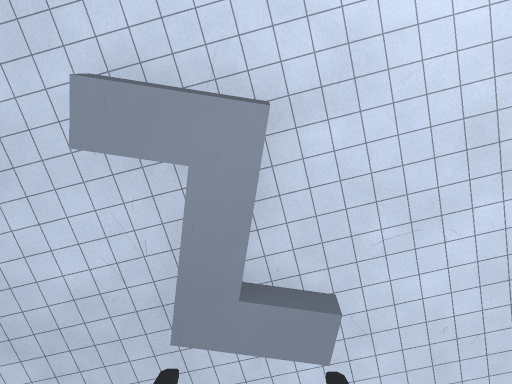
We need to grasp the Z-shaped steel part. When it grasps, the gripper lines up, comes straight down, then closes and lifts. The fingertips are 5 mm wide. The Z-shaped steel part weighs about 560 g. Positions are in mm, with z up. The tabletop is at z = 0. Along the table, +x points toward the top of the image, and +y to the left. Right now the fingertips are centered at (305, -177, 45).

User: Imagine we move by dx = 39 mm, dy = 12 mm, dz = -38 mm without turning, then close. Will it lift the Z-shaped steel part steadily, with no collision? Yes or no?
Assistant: Yes

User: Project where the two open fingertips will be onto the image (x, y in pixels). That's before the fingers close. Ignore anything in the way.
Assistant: (161, 222) and (285, 224)
